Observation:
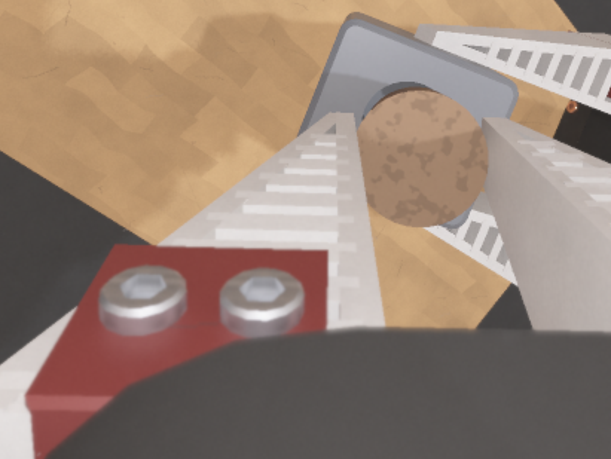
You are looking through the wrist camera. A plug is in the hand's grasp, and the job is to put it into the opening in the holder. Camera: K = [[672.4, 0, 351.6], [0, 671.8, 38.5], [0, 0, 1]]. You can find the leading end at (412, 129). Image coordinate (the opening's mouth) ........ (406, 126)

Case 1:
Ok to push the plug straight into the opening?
Not yet. Swing the plug's rear end 3° to the right and 4° toward the bottom of the picture, pivoting on its leading end. Shift the plug 2.6 mm toward the bottom of the picture. Then guide it straight in.
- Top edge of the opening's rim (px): (406, 81)
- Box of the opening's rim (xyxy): [361, 81, 452, 171]
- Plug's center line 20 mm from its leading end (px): (415, 142)
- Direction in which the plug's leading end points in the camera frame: [0.06, 0.00, 1.00]
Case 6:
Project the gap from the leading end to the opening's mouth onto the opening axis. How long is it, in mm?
Unclear from nearly end-on: roughly 5 to 24 mm. A look from the side would help.
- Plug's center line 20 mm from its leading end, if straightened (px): (420, 149)
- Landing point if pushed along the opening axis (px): (407, 116)
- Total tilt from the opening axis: 5°
